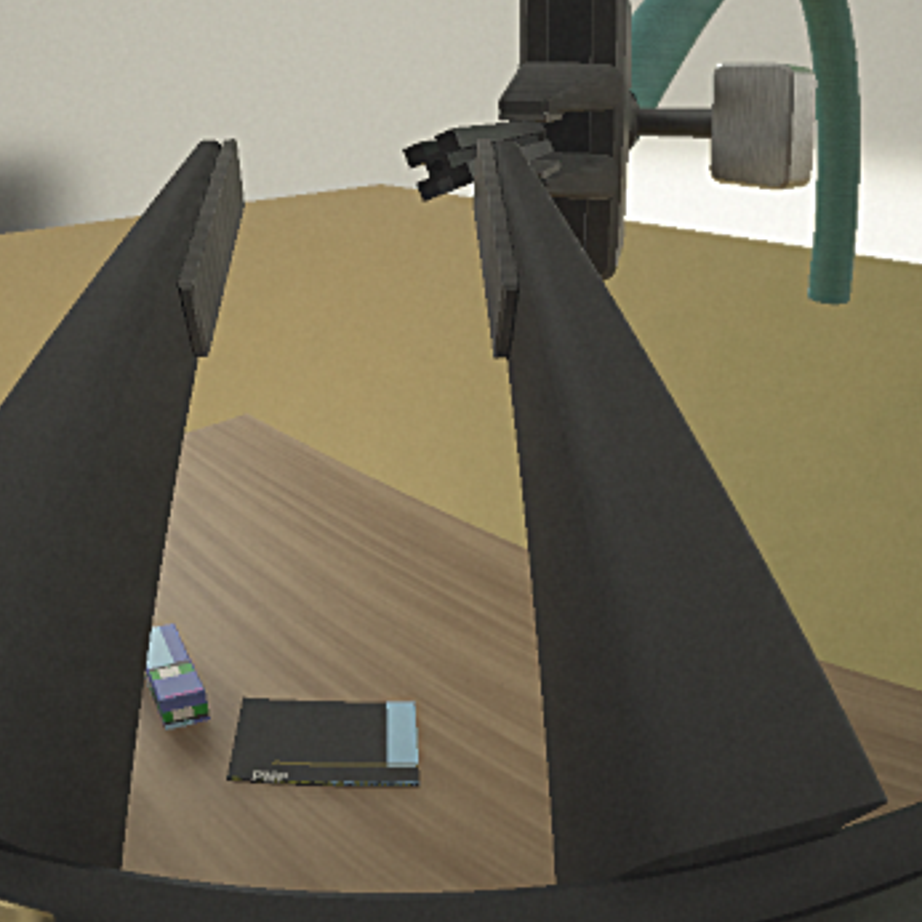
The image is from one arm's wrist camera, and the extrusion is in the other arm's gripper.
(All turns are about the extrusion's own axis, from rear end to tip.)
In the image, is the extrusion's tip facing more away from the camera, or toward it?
toward
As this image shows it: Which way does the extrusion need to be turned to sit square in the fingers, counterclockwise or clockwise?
clockwise
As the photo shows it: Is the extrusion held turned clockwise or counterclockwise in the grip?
counterclockwise
